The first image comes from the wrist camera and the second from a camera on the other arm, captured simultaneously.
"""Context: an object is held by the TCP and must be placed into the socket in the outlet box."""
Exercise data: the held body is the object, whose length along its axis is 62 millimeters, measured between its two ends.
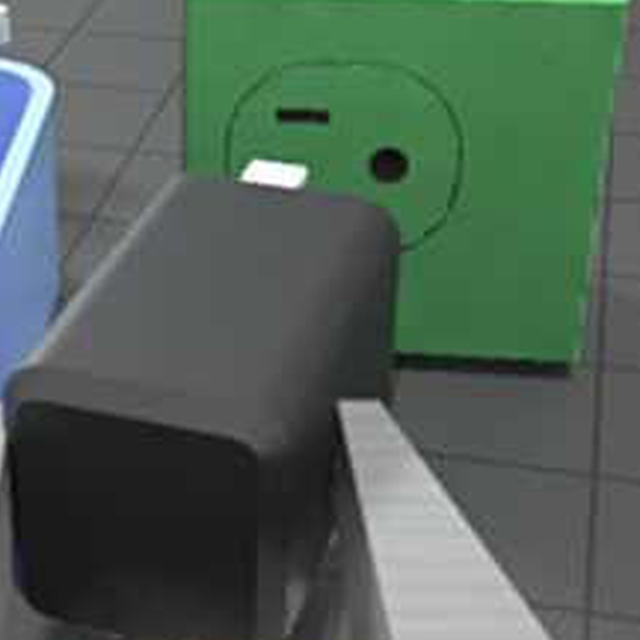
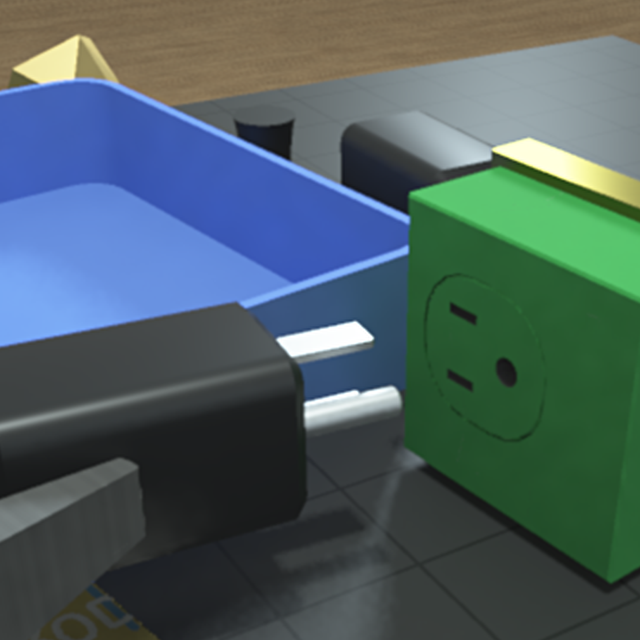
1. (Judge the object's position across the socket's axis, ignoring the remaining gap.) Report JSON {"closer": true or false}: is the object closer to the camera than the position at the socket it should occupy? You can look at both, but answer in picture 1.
{"closer": true}

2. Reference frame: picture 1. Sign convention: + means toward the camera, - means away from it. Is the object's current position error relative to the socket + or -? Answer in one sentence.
The error is +.

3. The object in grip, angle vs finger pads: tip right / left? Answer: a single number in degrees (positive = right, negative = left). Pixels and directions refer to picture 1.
20

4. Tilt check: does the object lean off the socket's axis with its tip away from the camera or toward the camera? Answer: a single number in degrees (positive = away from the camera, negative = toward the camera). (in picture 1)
0

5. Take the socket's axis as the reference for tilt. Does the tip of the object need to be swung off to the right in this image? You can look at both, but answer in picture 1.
No.

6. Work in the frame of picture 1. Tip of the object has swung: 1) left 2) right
2
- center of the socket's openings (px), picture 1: (341, 163)
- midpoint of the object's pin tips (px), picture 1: (321, 225)
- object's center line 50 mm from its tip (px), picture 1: (181, 457)
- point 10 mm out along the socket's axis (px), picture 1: (339, 198)
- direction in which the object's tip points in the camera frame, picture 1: [0.35, -0.48, 0.80]
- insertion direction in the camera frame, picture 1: [0.13, -0.51, 0.85]
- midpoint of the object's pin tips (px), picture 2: (380, 383)
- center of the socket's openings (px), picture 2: (481, 358)
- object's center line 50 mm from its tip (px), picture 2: (65, 456)
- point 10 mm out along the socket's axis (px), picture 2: (437, 377)
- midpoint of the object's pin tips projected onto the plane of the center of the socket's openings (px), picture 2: (474, 346)
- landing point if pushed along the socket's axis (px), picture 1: (327, 152)

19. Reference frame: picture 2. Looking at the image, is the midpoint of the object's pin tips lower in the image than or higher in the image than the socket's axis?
higher
